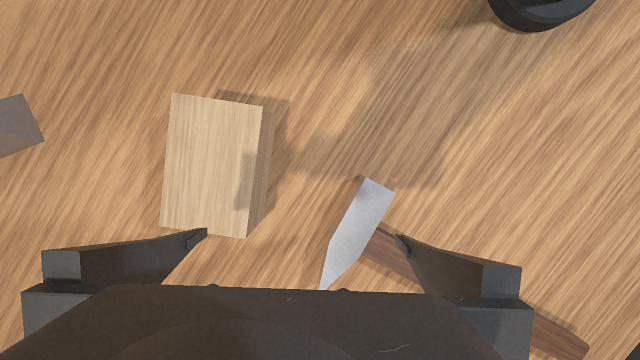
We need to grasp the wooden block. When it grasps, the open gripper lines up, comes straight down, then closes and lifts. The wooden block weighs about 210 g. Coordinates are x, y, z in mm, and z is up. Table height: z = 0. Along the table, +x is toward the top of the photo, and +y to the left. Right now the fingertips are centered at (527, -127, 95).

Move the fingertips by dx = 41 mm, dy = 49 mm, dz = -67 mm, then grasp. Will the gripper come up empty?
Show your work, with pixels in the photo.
Open fingertips: (179, 158) and (313, 162)
Their height above the table: 28 mm
Way in: clear.
The fingers overlap it by 31 mm from their tips.
Width at the pads: 63 mm
Once gripped, the pads press on it about 10° from head-on.
Weight: about 210 g
Center of mass: (224, 165), 5 mm horizontally from the middle of where it's gripped
The pads can hold that.
Answer: No

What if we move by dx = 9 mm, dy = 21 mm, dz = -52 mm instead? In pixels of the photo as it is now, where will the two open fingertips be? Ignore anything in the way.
(207, 201) and (349, 205)

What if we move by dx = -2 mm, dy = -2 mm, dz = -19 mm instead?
(222, 226) and (389, 232)
